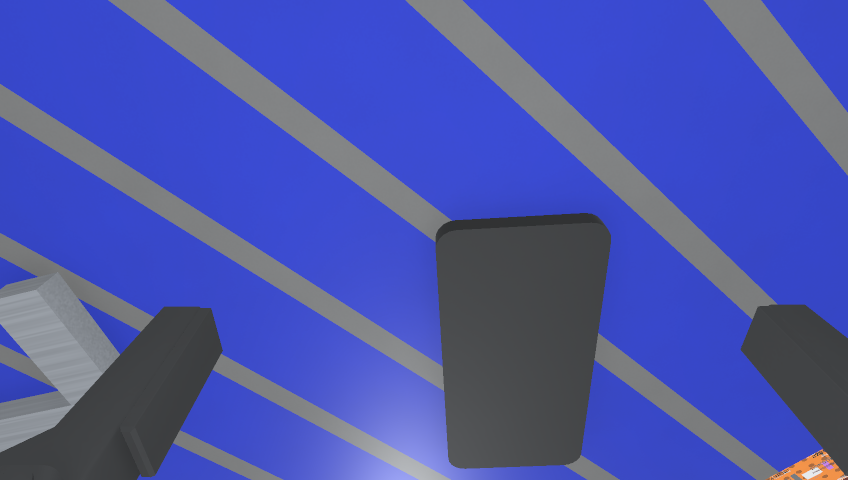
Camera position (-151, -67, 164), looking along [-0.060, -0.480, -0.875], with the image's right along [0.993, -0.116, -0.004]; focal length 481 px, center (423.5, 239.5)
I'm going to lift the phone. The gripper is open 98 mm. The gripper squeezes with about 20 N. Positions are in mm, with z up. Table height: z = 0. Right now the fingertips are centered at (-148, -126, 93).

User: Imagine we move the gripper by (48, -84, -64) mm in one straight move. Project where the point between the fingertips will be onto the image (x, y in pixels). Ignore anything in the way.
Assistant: (604, 380)

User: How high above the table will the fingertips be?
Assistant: 29 mm

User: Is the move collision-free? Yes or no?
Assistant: Yes
